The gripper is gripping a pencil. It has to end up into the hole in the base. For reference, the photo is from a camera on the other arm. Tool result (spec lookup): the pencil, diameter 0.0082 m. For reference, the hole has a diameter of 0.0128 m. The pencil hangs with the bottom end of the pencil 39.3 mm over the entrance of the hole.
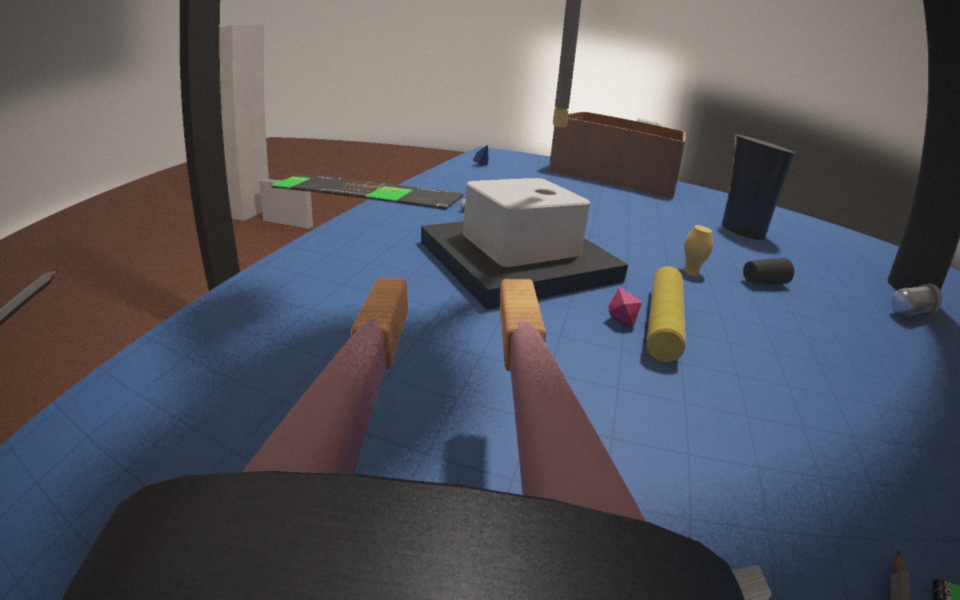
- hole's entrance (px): (545, 191)
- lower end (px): (559, 126)
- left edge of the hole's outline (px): (534, 190)
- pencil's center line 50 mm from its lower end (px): (569, 39)
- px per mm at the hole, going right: 1.7
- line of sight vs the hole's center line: 75 deg
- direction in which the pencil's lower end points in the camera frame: [-0.08, 0.87, 0.48]
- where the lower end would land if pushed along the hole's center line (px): (550, 193)
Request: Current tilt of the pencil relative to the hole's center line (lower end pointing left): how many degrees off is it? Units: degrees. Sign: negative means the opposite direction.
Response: 0
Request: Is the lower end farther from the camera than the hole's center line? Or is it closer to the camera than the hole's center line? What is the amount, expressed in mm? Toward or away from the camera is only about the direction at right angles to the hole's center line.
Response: Hard to tell from this view: probably between 4.0 mm closer and 6.0 mm farther. A closer look or another angle would help.
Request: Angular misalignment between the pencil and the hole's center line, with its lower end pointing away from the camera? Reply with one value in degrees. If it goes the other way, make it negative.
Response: -1
